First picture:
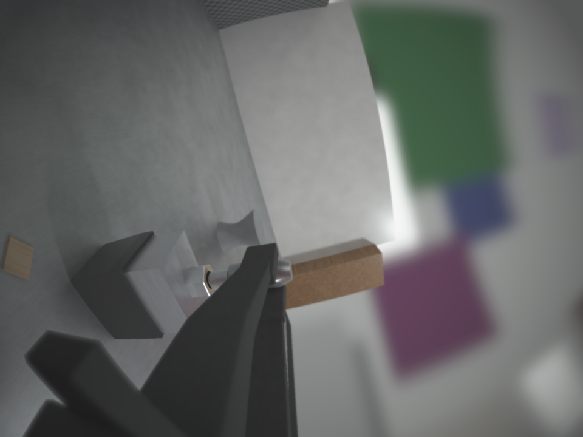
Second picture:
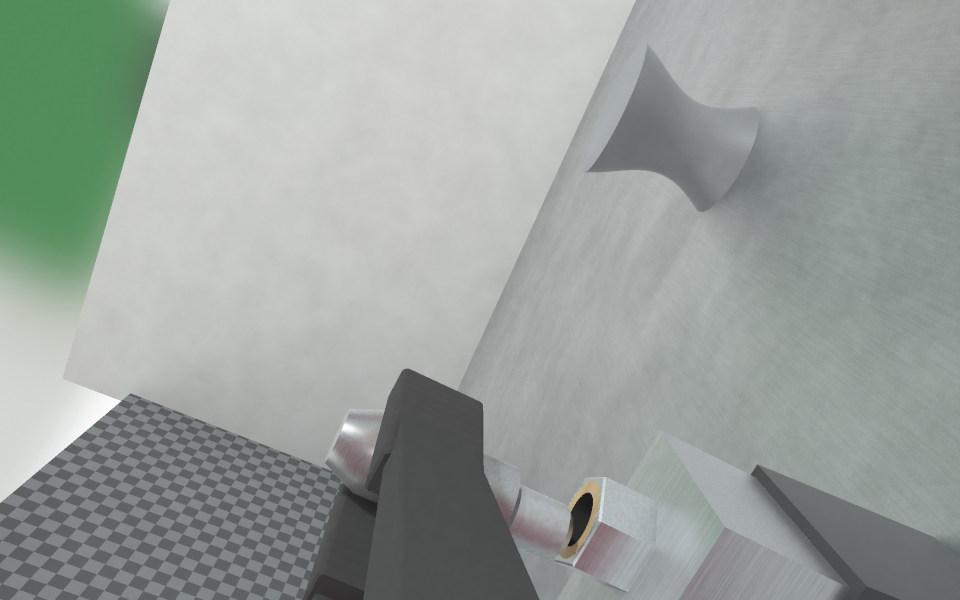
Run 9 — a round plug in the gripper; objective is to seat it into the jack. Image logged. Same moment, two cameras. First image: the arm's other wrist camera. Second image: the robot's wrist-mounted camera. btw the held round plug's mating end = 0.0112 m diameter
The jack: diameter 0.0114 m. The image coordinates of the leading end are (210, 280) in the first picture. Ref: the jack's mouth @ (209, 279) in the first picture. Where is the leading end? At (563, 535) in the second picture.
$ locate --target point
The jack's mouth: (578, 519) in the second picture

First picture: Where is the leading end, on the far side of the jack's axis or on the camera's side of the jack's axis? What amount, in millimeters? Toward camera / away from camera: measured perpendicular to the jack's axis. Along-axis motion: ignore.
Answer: camera's side, 5.0 mm

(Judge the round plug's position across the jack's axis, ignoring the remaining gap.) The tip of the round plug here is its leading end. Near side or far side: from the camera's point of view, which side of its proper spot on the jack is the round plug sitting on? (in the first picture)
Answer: Near side

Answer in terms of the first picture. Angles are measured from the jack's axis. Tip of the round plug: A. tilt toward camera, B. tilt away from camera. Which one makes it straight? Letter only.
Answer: A

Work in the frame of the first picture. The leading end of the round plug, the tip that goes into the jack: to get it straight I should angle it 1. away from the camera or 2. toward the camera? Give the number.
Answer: 2
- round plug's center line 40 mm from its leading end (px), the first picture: (276, 272)
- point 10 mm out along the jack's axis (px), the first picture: (224, 277)
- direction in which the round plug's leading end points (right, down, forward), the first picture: [-0.99, 0.16, 0.06]
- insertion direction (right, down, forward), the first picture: [-0.99, 0.17, 0.01]
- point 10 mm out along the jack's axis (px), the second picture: (535, 498)
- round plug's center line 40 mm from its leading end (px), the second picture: (377, 453)
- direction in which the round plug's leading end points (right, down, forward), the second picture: [0.89, 0.43, 0.15]
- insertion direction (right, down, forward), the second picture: [0.89, 0.45, 0.11]
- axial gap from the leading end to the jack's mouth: 2.7 mm
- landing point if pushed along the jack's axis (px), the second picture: (575, 541)
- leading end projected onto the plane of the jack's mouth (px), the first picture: (206, 280)

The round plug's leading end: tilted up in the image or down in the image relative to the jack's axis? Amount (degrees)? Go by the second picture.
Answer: up, 1°

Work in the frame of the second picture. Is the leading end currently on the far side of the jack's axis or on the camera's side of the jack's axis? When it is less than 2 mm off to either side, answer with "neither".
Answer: camera's side

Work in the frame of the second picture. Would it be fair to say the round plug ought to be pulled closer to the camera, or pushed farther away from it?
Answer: pushed
